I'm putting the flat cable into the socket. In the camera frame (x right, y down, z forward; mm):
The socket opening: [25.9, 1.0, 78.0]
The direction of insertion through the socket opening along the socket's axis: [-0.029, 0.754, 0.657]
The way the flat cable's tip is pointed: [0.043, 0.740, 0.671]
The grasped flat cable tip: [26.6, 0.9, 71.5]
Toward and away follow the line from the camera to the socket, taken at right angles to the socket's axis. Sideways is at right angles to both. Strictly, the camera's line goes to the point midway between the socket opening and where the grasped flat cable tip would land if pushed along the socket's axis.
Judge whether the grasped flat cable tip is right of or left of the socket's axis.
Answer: Right

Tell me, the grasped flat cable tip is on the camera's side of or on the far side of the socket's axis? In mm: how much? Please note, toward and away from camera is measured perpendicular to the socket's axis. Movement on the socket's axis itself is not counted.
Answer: Camera's side, 4.1 mm

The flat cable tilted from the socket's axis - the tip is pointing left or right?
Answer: Right

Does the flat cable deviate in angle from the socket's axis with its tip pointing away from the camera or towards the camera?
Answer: Away
